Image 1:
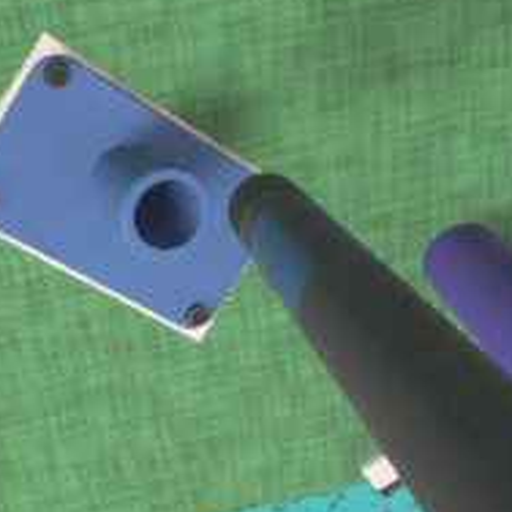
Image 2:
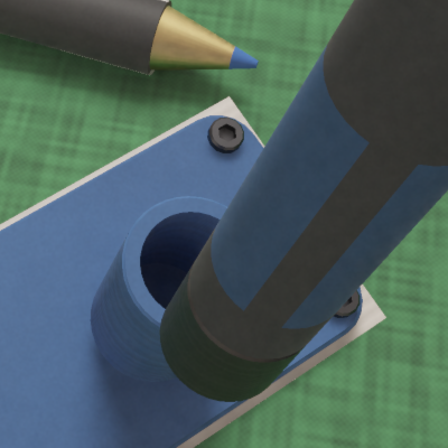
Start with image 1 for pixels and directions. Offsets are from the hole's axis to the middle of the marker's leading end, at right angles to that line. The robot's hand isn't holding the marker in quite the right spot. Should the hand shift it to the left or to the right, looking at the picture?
It should shift it to the left.
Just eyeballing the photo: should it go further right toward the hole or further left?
It should go further left.
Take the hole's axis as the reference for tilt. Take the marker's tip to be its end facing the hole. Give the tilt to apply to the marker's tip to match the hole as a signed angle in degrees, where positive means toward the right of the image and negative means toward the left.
-11°
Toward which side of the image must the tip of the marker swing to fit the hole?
Left
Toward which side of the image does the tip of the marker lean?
Right
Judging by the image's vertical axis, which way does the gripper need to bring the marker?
Down
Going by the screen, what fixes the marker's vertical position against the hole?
Bring it lower
